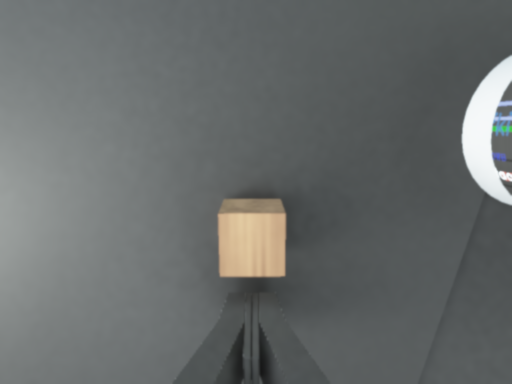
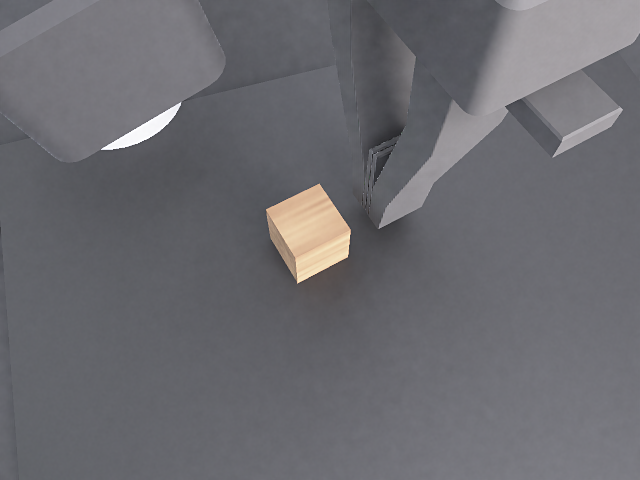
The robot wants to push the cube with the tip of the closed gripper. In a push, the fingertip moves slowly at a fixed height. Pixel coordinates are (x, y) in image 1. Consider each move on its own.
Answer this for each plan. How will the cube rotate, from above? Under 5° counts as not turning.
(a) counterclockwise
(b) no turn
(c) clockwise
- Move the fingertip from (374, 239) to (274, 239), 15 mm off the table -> b
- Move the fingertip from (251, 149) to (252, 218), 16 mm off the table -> b
